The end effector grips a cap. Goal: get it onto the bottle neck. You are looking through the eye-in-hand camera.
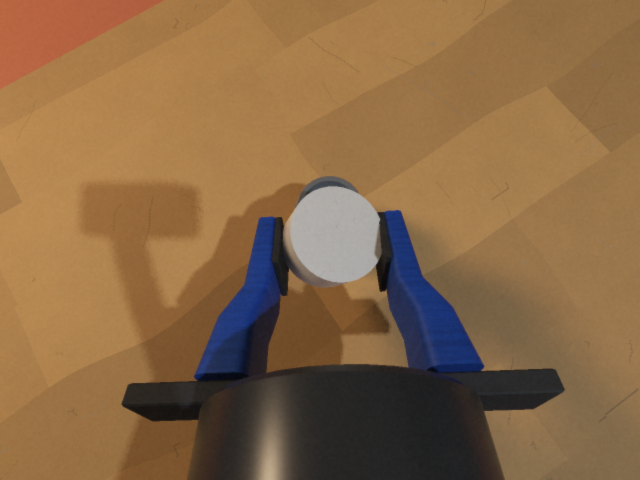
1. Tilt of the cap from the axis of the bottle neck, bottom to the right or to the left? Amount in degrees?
19 degrees left
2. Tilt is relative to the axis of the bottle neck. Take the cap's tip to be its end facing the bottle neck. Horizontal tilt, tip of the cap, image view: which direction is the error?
Left
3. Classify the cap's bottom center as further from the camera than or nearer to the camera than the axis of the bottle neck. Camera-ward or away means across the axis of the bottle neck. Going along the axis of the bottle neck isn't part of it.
nearer
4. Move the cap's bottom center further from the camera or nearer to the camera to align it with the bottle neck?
further
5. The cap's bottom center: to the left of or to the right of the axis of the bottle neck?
left
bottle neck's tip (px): [329, 206]
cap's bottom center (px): [323, 244]
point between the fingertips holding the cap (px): [330, 233]
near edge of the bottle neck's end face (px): [331, 236]
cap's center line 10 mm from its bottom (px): [331, 238]
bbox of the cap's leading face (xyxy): [280, 203, 363, 287]
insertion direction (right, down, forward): [0.04, 0.23, 0.97]
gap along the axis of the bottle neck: 8.4 mm
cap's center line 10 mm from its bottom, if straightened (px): [322, 238]
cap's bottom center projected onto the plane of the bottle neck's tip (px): [324, 248]
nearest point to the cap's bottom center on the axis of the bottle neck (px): [328, 199]
